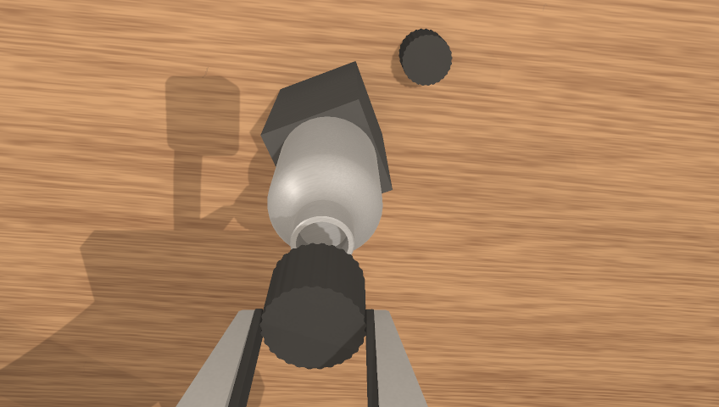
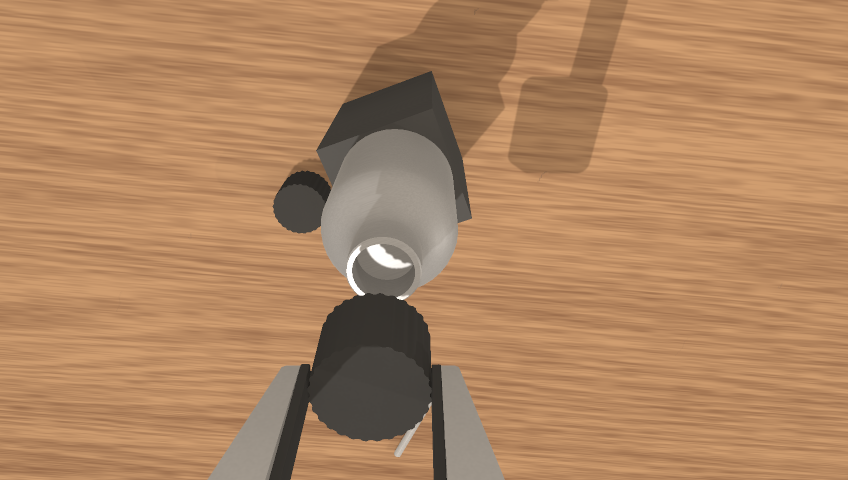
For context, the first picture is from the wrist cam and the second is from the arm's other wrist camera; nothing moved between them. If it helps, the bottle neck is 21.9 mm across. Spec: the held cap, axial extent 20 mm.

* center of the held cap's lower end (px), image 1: (318,282)
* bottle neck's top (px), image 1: (322,244)
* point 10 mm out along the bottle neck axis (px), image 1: (321,261)
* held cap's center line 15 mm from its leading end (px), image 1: (314,316)
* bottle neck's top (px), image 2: (383,272)
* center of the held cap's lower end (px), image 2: (375,339)
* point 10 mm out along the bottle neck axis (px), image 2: (381,290)
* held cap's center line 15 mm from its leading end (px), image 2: (371,379)
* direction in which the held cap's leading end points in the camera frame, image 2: [-0.02, -0.45, 0.89]
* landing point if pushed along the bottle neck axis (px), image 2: (383,284)
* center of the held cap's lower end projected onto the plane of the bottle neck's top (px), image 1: (322,234)
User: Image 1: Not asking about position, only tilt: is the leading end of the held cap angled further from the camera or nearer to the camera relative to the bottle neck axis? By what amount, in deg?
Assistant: 1 degree further
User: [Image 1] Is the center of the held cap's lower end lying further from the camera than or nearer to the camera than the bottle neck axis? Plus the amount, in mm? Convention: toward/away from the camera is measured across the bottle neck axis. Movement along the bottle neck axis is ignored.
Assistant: 4 mm nearer
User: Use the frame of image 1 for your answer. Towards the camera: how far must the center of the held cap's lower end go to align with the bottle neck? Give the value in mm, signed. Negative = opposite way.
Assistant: -4
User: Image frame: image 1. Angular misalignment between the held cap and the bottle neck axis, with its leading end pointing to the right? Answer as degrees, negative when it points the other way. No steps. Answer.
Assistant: 1
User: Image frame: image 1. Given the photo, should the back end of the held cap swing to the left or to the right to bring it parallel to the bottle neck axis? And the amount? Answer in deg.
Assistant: 1 degree right
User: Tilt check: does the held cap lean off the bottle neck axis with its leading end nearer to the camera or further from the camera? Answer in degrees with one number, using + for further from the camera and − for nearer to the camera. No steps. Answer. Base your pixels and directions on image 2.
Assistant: -1
